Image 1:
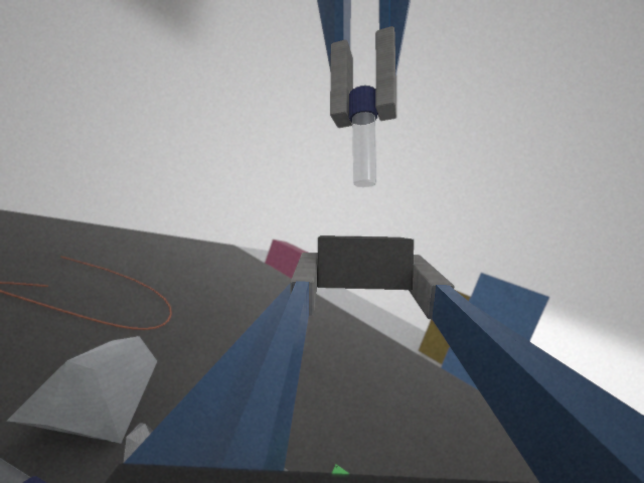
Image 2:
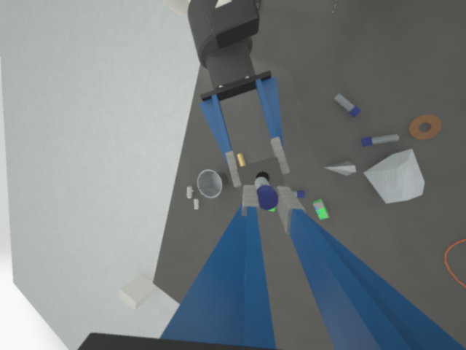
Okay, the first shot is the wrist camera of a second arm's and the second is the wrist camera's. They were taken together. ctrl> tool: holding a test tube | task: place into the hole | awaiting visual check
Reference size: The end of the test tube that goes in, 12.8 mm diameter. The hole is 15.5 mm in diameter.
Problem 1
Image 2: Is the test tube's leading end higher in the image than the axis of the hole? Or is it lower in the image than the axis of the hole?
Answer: Lower
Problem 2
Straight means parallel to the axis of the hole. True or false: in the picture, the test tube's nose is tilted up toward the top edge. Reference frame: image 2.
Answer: True
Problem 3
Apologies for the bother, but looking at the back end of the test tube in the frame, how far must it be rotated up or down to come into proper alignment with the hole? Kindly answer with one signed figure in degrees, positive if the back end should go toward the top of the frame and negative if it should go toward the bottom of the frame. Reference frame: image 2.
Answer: +6°
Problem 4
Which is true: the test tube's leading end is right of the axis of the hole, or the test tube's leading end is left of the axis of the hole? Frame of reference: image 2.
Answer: Left
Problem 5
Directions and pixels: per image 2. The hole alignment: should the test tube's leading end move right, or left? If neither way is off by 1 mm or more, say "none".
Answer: Right
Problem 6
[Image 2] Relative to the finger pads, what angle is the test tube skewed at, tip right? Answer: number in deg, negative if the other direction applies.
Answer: -1
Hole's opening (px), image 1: [358, 236]
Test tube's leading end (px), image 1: [364, 184]
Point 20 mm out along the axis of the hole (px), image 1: [359, 200]
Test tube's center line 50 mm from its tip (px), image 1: [363, 98]
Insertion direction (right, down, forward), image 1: [-0.02, 1.00, 0.05]
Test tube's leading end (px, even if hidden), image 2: [261, 183]
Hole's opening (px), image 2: [262, 178]
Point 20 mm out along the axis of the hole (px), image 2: [263, 180]
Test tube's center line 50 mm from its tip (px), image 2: [267, 198]
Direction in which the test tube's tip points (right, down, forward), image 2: [0.05, -0.19, 0.98]
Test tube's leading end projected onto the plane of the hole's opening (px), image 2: [260, 179]
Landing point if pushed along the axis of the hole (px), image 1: [363, 236]
